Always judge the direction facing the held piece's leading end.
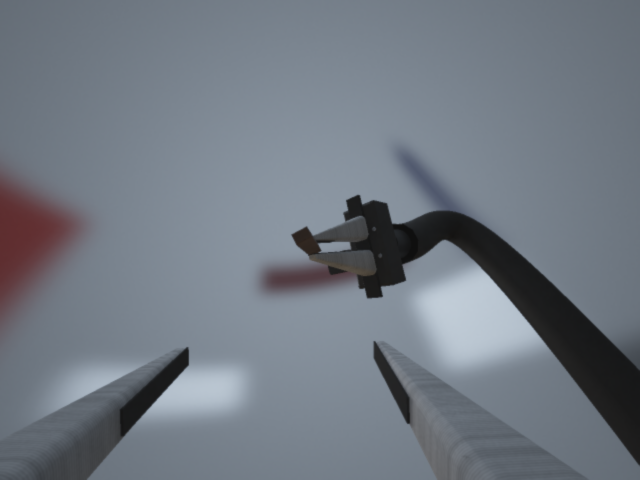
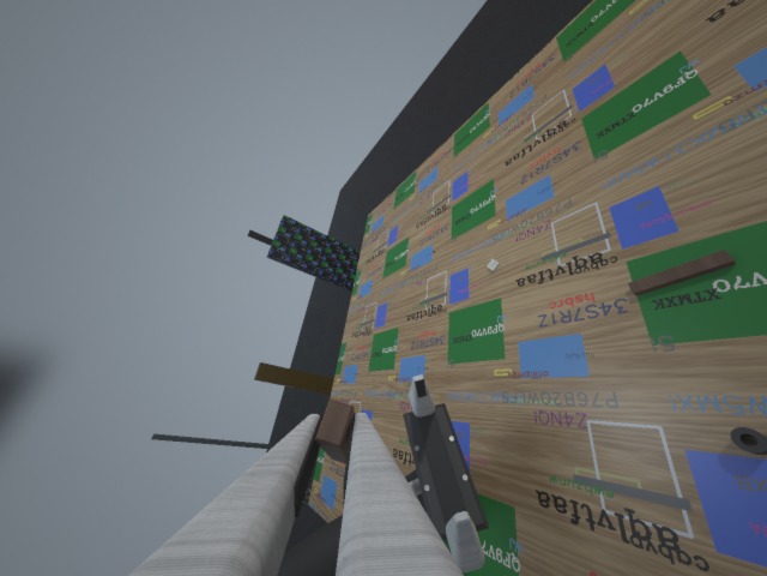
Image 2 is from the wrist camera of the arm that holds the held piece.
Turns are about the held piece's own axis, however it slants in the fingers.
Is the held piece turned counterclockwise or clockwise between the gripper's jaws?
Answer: counterclockwise
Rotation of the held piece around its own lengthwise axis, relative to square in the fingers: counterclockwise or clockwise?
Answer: counterclockwise
